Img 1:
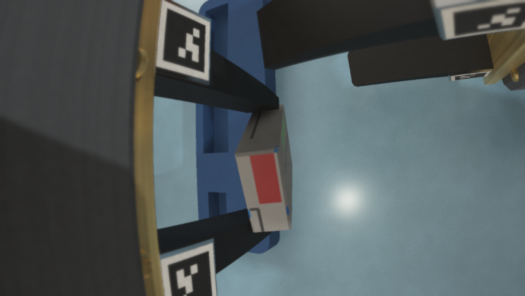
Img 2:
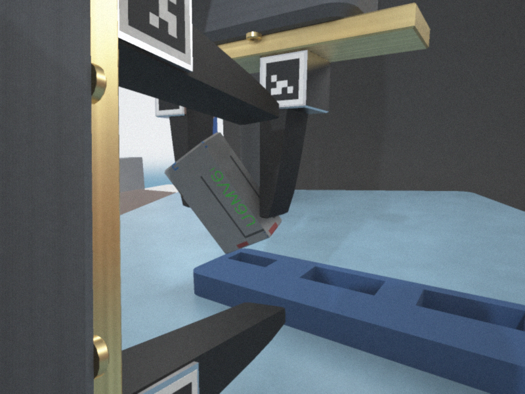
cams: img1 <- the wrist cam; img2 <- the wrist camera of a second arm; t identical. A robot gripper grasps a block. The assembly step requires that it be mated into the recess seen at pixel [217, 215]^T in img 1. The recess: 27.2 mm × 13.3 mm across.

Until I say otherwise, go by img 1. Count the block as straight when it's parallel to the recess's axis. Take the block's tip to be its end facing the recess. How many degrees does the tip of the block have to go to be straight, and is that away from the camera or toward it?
18°, toward the camera
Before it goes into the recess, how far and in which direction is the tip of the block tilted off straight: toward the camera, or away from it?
18° away from the camera
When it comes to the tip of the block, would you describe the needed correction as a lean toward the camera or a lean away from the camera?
Toward
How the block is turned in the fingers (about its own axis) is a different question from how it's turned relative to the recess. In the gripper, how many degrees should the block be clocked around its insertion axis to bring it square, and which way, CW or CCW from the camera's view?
5° CW
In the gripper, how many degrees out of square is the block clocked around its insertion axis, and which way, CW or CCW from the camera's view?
5° CCW
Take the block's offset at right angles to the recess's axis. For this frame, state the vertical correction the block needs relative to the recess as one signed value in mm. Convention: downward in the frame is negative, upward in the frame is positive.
-31.6 mm
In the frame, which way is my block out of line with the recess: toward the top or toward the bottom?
top
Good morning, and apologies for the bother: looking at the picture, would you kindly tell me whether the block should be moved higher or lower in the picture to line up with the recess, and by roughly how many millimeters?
Lower, by 31.6 mm
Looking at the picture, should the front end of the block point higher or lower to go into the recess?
lower
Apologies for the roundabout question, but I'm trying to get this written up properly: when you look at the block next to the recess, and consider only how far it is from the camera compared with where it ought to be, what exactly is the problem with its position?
It's too close to the camera
